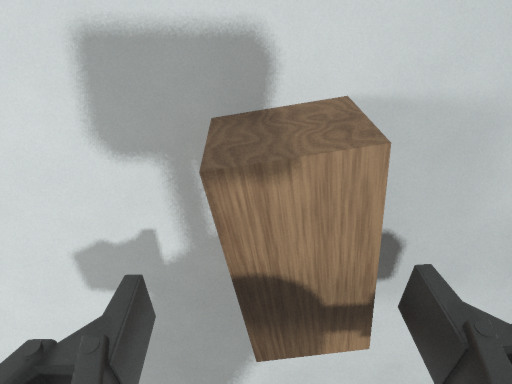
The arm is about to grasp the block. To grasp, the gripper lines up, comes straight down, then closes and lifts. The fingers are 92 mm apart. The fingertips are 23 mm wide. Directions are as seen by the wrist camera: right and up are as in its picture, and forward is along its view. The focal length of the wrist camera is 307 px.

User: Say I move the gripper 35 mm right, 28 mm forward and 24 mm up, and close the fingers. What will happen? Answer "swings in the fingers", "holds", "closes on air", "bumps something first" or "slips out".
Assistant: bumps something first

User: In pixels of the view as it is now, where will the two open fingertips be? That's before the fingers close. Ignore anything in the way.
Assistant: (248, 221) and (451, 215)

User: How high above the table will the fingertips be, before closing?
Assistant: 7 mm

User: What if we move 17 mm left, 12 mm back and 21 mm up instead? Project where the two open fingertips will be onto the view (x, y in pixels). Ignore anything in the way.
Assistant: (82, 243) and (371, 233)

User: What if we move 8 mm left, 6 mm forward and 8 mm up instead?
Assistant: (135, 268) and (377, 260)

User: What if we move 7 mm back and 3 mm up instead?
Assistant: (142, 294) and (415, 284)
